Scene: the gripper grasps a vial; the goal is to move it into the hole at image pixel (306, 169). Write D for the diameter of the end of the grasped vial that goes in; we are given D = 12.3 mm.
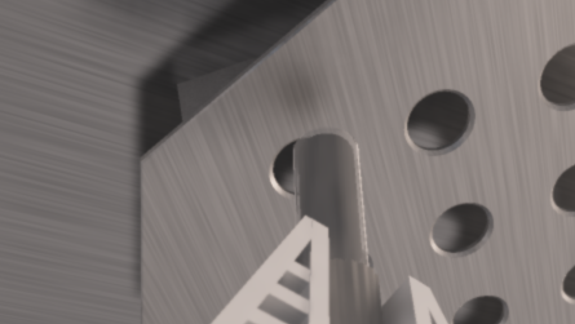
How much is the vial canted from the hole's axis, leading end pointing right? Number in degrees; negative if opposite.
14

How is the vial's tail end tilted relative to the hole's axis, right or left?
Left

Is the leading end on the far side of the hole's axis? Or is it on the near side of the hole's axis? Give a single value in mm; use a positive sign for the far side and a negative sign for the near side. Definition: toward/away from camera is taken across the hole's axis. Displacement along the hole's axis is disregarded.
-10.9

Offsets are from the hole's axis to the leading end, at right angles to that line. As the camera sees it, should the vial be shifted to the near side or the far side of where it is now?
the far side

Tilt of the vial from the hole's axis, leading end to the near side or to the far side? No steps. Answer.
Near side

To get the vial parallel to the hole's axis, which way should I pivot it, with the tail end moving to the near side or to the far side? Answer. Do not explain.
Near side
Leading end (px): (325, 147)
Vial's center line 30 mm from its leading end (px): (333, 281)
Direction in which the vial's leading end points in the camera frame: [-0.06, -0.83, 0.55]
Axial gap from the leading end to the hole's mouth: 12.3 mm
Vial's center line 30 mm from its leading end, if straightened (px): (363, 237)
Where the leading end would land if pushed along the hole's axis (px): (312, 117)
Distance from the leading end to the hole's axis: 12.1 mm
